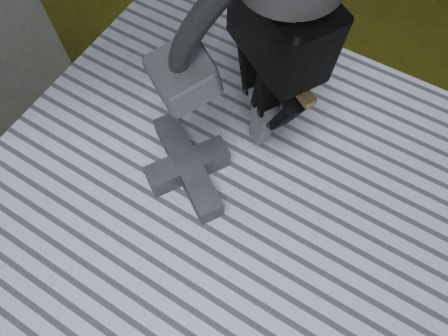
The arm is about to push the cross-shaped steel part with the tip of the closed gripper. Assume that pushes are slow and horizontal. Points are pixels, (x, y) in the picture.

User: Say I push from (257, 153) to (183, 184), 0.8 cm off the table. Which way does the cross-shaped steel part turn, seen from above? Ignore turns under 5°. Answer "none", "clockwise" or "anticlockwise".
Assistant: clockwise
